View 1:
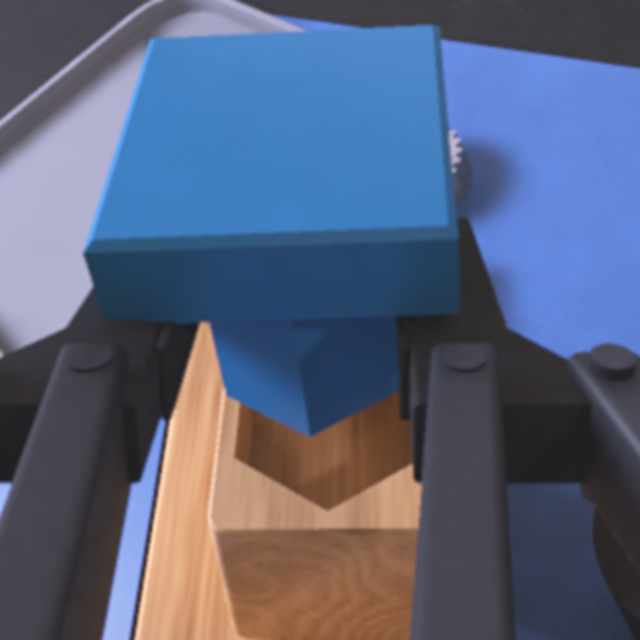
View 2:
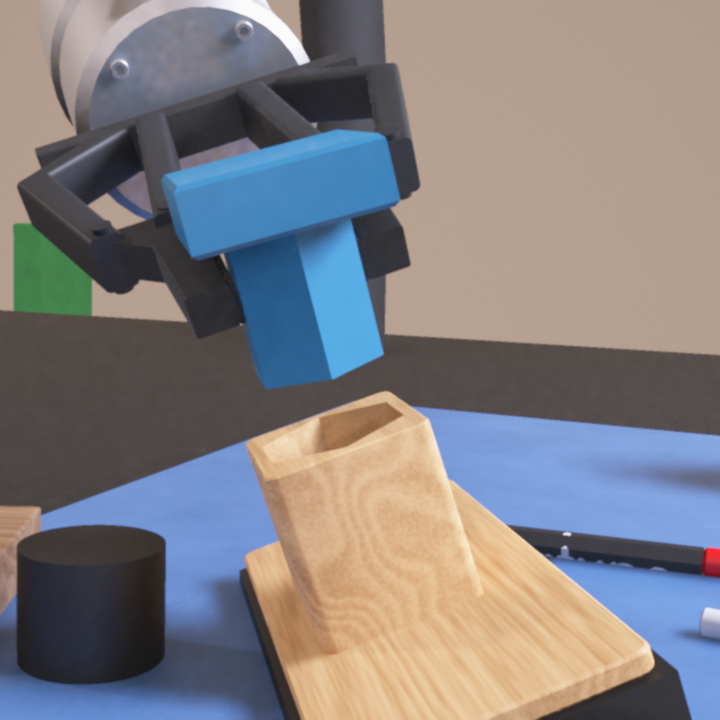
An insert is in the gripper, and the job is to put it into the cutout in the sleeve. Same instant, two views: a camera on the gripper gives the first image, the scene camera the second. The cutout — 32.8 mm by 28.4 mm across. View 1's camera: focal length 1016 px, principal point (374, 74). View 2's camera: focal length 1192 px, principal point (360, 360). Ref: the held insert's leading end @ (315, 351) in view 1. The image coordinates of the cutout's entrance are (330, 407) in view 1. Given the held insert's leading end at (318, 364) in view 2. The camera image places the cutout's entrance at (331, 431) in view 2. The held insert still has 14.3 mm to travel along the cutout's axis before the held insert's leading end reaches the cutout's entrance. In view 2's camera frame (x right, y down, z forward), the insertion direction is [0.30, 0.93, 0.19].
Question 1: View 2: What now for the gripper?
Swing the insert's back end 4 degrees to the left and 4 degrees further from the camera, pivoting on its tip. Shift the insert 2 mm to the left. Then push it straight in.
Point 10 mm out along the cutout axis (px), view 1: (328, 371)
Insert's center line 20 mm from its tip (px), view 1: (301, 256)
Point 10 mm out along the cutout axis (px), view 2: (316, 386)
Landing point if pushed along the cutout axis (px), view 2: (340, 428)
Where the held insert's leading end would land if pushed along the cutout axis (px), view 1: (319, 404)
